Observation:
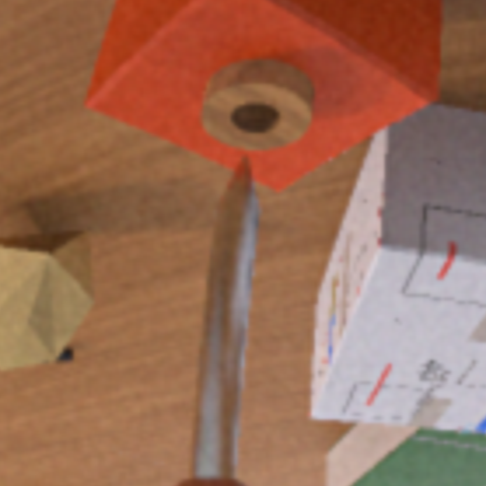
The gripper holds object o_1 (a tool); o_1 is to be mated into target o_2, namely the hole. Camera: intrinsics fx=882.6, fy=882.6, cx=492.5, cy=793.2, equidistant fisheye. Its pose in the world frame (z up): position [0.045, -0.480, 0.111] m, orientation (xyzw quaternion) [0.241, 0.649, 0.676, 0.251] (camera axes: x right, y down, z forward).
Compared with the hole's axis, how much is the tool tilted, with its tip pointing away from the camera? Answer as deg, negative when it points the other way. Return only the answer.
-5.5
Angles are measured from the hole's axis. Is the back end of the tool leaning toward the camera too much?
No
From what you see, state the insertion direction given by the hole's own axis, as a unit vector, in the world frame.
[0.00, 0.00, -1.00]
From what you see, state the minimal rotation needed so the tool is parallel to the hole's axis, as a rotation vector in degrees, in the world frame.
[3, -5, 0]
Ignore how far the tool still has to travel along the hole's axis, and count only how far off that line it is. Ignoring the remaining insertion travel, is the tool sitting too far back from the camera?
No.
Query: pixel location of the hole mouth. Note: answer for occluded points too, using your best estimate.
(255, 118)
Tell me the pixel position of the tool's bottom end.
(245, 157)
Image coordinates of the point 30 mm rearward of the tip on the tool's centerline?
(217, 404)
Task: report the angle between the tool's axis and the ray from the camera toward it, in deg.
57.1°
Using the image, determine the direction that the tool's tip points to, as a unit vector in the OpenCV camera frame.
[0.03, -0.99, -0.13]
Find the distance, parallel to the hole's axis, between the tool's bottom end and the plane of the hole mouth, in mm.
7.2 mm
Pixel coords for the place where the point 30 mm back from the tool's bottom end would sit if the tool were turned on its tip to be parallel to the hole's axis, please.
(216, 394)
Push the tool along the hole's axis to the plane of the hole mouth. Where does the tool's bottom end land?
(252, 111)
